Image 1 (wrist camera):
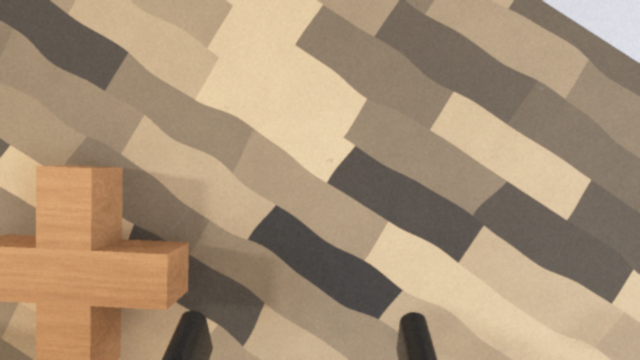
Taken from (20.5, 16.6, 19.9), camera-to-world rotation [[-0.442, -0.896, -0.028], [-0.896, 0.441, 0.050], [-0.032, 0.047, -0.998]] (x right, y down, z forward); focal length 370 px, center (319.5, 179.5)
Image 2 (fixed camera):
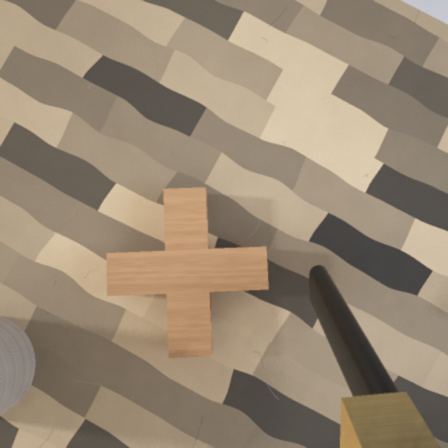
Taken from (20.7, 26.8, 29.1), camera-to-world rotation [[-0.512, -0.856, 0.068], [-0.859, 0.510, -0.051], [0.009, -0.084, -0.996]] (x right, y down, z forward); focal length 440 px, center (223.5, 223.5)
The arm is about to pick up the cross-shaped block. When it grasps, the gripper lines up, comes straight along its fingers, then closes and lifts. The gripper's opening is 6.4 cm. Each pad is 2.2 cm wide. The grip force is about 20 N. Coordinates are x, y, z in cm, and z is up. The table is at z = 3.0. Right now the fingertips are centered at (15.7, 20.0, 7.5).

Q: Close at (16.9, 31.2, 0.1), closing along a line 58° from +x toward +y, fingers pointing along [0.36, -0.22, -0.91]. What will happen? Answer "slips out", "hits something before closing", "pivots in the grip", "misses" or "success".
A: hits something before closing
